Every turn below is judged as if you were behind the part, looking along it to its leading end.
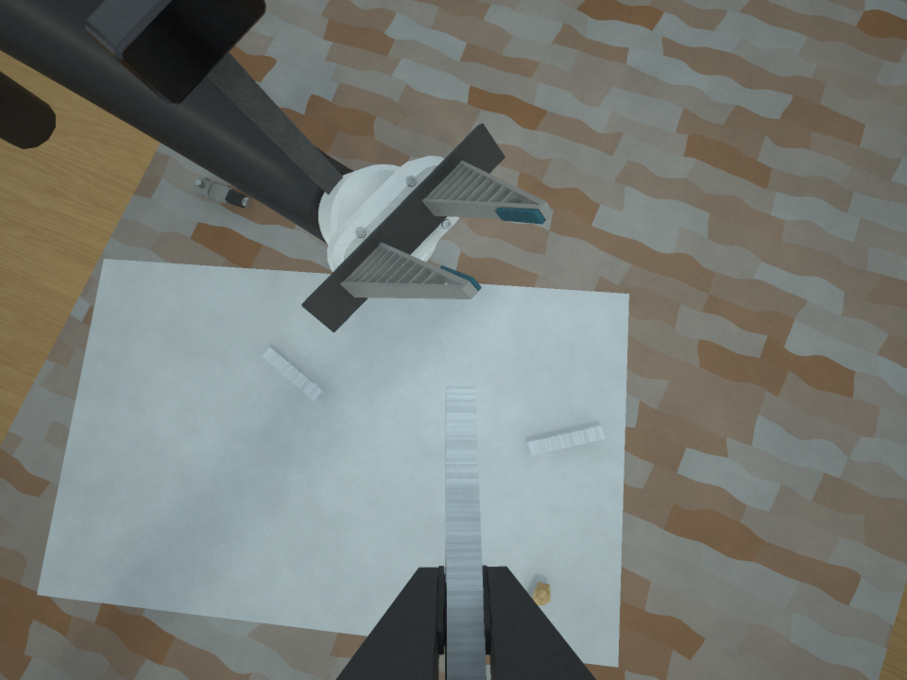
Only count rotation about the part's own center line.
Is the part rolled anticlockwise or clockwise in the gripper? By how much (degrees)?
4° clockwise

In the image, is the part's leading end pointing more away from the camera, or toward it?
away
